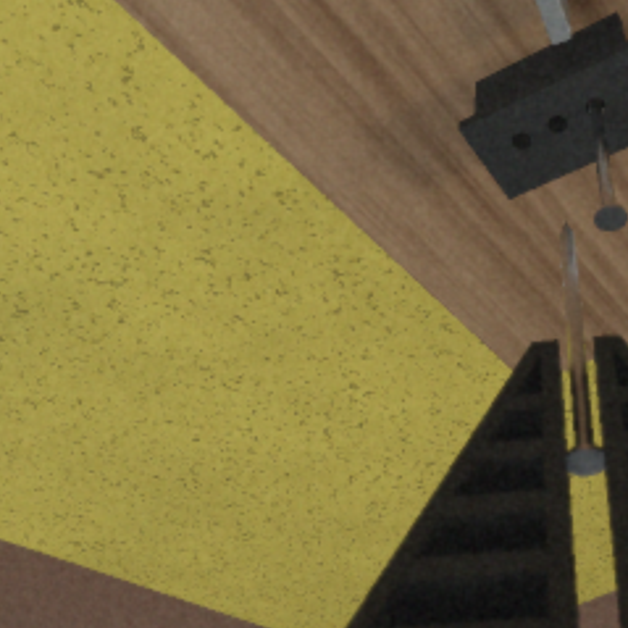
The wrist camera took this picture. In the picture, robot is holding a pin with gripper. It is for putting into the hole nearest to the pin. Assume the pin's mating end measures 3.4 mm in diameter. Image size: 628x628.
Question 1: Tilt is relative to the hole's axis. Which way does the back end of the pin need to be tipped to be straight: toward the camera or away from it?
The back end needs to be tipped away from the camera.
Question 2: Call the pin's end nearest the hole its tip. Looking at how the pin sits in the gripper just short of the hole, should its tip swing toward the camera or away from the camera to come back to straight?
Its tip should swing 4.2° toward the camera.
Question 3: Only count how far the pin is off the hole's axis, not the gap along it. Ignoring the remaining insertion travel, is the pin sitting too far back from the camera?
No.
